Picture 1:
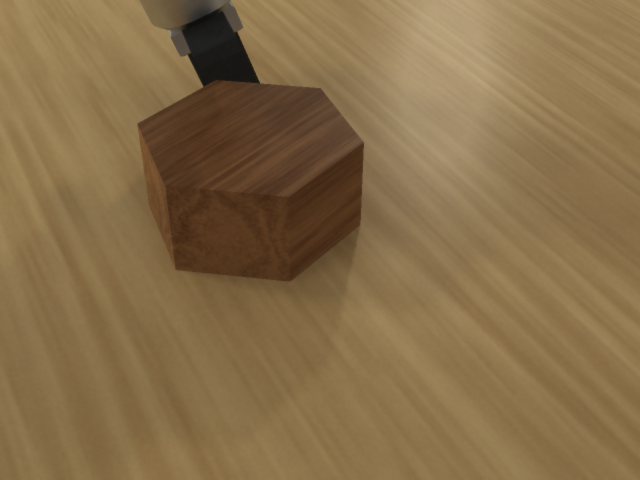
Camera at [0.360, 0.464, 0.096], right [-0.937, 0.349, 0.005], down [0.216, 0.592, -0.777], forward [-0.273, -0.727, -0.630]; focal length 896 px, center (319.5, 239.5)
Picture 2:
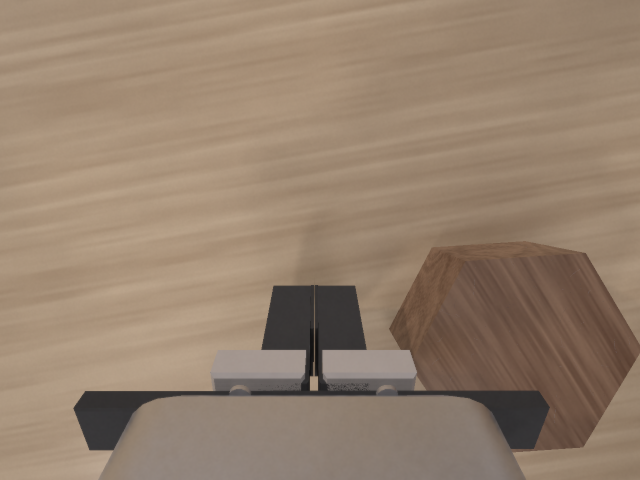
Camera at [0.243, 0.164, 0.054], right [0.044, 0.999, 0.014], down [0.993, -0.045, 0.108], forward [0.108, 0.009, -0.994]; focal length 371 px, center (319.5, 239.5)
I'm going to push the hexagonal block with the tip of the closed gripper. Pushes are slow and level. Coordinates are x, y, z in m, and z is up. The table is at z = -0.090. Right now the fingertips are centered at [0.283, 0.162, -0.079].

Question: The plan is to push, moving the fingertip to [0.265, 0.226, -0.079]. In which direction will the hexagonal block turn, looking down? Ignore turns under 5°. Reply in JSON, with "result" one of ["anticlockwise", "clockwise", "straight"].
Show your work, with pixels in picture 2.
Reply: The push goes from [314, 307] to [490, 250].
In picture 2, it goes mostly right.
The center of mass is at [500, 337]. Projected to the push's height, it's at [493, 332].
The push's line passes above the center of mass.
Pushing right, above the center of mass, turns it clockwise.
Answer: {"result": "clockwise"}
